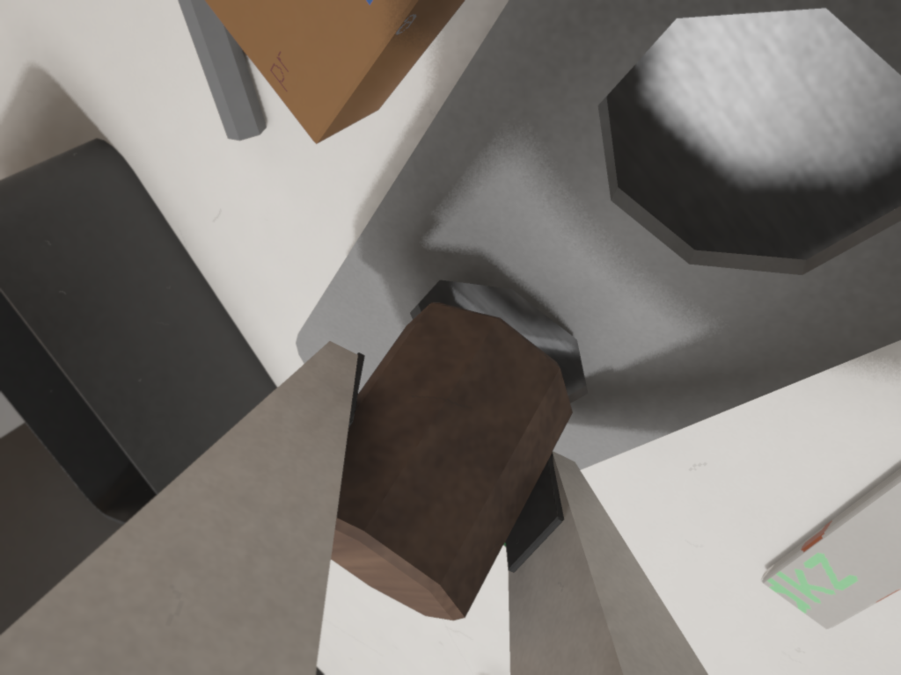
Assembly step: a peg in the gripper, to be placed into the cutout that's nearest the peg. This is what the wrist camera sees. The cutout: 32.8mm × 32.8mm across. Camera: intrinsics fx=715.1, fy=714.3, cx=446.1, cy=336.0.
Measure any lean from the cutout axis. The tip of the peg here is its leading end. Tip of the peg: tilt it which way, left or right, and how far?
2° to the left

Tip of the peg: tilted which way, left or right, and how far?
2° to the right

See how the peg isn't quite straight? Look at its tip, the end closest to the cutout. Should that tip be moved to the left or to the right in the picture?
Left

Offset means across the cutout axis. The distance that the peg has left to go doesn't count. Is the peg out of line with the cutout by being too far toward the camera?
Yes

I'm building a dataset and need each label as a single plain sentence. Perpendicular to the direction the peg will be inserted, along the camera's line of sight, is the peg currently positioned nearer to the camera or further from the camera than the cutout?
It is positioned nearer to the camera.

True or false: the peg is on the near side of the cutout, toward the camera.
True

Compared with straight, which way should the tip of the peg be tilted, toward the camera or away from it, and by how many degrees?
Away from the camera, 7°
